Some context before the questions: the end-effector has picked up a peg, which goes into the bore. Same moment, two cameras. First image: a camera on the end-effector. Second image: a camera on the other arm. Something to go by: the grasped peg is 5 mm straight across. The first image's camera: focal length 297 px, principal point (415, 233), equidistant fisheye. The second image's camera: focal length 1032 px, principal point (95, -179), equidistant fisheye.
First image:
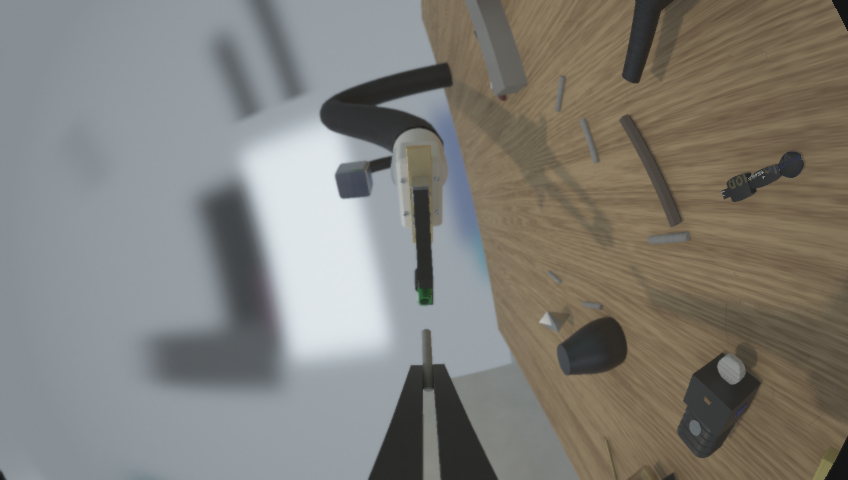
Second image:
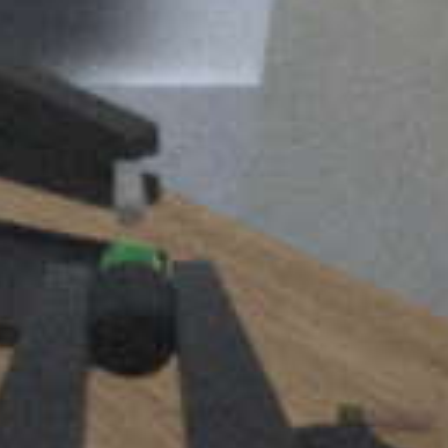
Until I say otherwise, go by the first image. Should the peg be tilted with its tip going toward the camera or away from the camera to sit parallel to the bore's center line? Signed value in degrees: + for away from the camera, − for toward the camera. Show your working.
If it were straight, the peg would be seen about 57° from end-on
It's seen about 57° from end-on
Its back end leans 57 - 57 = 0°
Answer: 0
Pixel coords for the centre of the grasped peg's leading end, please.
(426, 330)
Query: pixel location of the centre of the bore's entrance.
(424, 301)
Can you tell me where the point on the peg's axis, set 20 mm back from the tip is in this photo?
(427, 363)
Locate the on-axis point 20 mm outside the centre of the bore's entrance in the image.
(426, 330)
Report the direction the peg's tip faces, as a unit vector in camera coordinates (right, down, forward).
[-0.01, -0.62, 0.79]
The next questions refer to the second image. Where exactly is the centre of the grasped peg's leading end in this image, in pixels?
(129, 215)
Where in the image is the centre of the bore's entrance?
(130, 265)
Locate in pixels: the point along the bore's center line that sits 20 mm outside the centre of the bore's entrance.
(129, 216)
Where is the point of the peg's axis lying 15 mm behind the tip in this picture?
(128, 184)
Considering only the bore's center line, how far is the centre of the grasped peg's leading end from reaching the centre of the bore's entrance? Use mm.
20.2 mm
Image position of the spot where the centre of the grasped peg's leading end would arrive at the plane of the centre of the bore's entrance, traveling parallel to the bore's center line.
(130, 264)
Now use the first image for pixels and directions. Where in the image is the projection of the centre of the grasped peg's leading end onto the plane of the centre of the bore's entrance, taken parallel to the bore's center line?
(424, 301)
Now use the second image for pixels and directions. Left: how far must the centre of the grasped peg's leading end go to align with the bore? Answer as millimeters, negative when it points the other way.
0.0
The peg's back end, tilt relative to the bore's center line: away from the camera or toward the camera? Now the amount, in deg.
0°
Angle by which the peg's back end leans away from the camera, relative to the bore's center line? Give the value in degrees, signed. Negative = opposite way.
0
